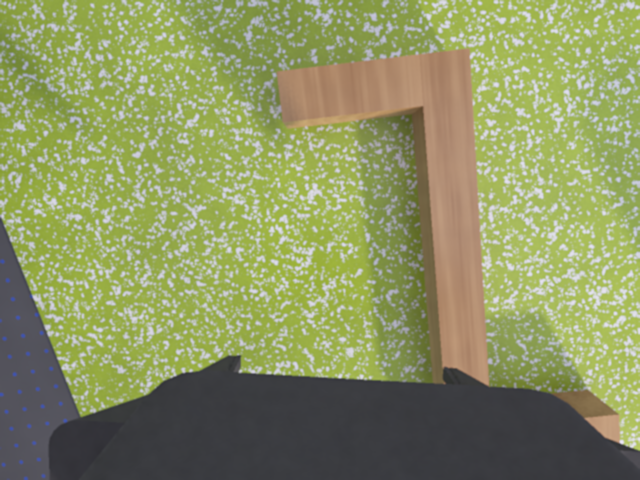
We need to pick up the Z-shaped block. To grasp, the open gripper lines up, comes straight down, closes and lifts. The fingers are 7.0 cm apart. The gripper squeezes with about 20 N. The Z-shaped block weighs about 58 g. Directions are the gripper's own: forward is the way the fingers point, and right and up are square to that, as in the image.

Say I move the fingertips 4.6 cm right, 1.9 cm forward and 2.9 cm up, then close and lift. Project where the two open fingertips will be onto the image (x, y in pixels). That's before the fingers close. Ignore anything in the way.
(372, 274) and (555, 284)

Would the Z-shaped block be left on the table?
Yes

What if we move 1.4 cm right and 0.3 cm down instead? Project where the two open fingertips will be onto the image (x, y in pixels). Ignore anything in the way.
(280, 371) and (481, 382)

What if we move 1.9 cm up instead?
(242, 308) and (448, 319)

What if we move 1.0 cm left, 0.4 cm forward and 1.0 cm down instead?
(214, 382) and (408, 393)
